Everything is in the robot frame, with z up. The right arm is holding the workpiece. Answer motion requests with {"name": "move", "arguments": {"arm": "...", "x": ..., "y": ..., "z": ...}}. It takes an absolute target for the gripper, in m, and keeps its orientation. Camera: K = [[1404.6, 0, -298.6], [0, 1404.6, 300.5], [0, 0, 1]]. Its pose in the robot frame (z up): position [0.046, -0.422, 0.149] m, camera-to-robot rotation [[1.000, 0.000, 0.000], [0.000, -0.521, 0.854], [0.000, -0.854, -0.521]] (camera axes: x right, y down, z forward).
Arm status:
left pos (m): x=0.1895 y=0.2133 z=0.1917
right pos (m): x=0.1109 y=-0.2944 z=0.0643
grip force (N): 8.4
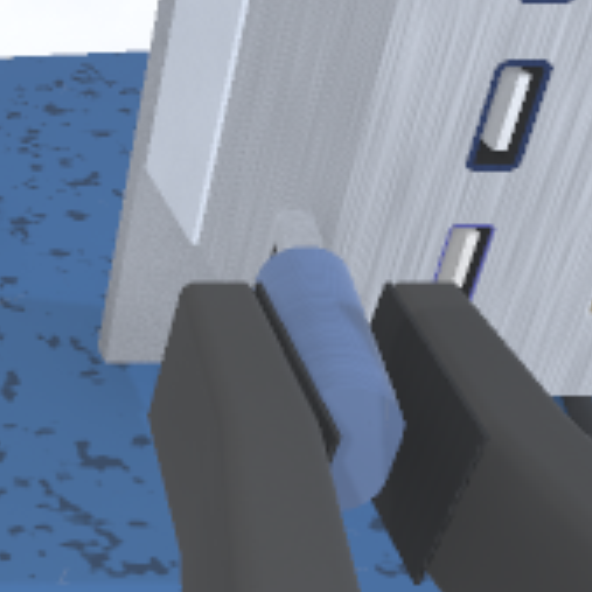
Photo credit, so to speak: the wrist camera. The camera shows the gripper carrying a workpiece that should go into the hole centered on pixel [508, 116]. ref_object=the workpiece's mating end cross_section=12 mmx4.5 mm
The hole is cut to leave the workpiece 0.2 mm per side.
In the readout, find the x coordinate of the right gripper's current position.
0.1109
